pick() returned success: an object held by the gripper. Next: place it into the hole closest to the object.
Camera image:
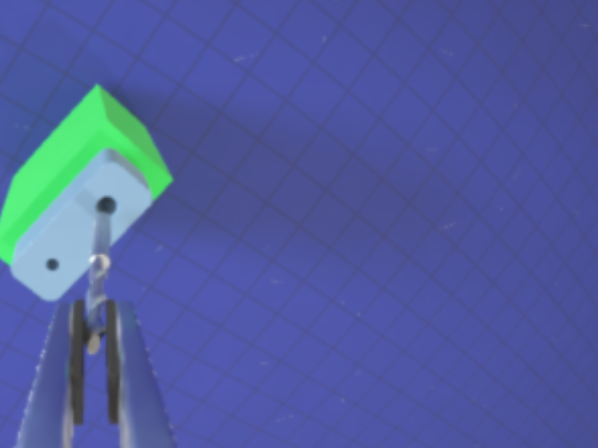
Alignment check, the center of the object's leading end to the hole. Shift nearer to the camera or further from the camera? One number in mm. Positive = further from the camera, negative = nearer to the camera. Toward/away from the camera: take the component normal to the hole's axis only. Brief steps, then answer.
Leading end at (102, 219), hole at (107, 207)
Gap along the axis ≈ 4.0 mm
Pushed straight in, it lands at (102, 215)
Its miss has a component of 7.4 px further from the camera
Scale that way ≈ 2.75 px/mm
Offset = 7.4 / 2.75 = 2.7 mm
=> -2.7

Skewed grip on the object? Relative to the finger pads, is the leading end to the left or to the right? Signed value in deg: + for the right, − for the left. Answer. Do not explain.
3

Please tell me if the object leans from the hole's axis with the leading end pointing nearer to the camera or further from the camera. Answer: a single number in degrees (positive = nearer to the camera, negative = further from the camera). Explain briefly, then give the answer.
Leading end at (102, 219)
50 mm back along its center line: (97, 293)
If it were straight, that would be at (111, 288)
The difference has a component of 4.1 px further from the camera
At about 3.41 px/mm, that's 4.1 / 3.41 = 1.2 mm
Its back end leans asin(1.2 / 50) = 1° that way, so its leading end points nearer to the camera
=> 1

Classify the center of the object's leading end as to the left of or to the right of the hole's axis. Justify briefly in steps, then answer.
Leading end at (102, 219), hole at (107, 207)
Gap along the axis ≈ 4.0 mm
Pushed straight in, it lands at (102, 215)
Its miss has a component of 6.1 px to the left
Scale that way ≈ 2.94 px/mm
Offset = 6.1 / 2.94 = 2.1 mm
=> left

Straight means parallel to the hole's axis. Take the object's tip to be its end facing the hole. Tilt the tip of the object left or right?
Left

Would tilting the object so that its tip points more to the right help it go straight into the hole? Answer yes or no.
no
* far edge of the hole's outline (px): (108, 216)
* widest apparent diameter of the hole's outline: 21 px
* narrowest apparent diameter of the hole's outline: 19 px
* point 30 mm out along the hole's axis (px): (112, 241)
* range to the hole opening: 20.1 cm
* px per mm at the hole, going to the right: 2.9
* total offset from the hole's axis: 3.4 mm
